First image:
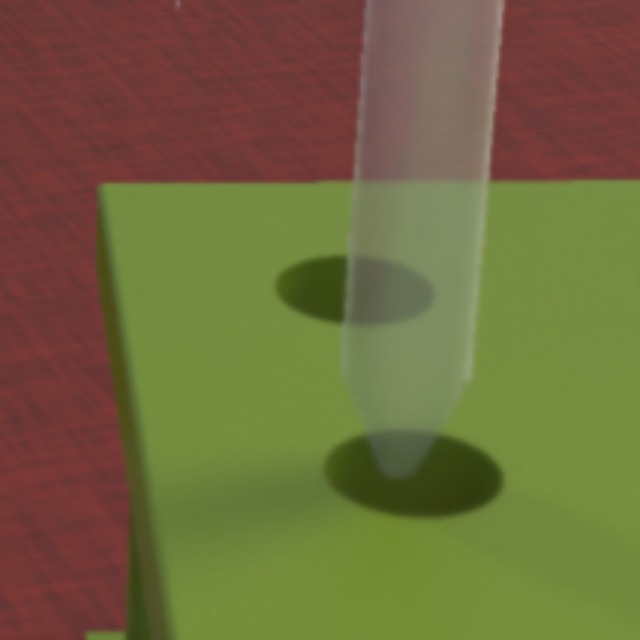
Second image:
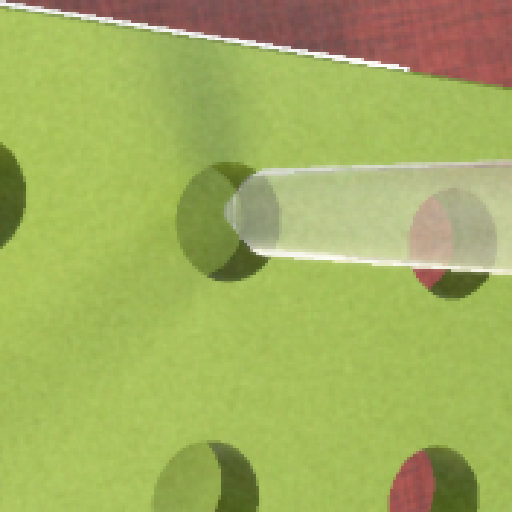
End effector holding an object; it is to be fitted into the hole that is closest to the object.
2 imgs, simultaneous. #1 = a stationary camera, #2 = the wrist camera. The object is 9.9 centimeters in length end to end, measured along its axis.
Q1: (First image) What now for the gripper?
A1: It's lined up and straight, so slide it straight in.
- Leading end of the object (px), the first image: [397, 470]
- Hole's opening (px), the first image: [413, 472]
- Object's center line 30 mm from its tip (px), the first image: [430, 60]
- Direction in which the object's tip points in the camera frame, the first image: [-0.01, 0.89, 0.45]
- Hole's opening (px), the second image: [229, 221]
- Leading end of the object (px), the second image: [232, 211]
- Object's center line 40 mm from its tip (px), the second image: [497, 216]
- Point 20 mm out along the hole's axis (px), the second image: [342, 225]
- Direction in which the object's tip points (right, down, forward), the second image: [-0.42, 0.01, 0.91]
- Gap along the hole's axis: 0.2 mm
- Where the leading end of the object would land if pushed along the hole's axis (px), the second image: [231, 211]
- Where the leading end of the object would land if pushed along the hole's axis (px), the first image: [397, 472]
